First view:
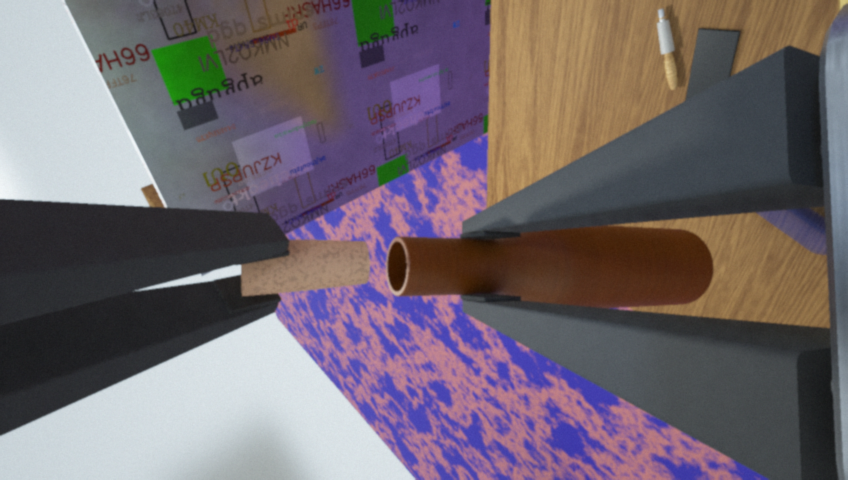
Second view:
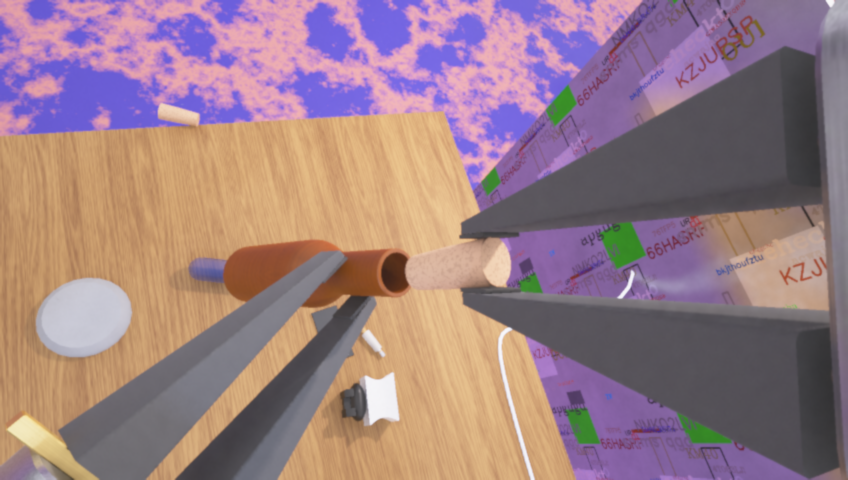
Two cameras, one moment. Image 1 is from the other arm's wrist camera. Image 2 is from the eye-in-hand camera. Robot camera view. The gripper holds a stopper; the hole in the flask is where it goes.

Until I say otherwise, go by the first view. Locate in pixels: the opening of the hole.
(396, 266)

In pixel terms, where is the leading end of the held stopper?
(364, 262)

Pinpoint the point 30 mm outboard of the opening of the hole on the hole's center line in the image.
(317, 266)

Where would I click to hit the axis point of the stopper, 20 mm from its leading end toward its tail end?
(309, 264)

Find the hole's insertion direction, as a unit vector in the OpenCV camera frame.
[0.90, 0.03, 0.44]

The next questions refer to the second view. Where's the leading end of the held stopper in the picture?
(418, 272)

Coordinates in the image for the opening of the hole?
(397, 272)

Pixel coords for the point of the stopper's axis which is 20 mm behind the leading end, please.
(451, 267)

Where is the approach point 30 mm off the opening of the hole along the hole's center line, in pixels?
(443, 272)

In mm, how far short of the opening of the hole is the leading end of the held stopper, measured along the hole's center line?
12.1 mm

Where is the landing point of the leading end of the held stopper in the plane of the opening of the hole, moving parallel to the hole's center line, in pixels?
(400, 272)

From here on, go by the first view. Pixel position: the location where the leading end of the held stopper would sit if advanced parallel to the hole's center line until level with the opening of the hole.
(395, 262)

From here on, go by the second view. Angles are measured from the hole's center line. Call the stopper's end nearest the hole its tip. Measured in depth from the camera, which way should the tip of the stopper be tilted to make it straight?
Away from the camera

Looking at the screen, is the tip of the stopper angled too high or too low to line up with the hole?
Too low

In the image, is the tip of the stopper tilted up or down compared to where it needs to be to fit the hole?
down

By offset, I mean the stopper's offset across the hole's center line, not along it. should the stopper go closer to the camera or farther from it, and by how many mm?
closer to the camera, 2.2 mm

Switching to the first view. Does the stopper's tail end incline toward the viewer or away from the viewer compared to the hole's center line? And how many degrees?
away, 5 degrees

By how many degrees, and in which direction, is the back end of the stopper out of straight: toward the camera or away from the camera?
5°, away from the camera
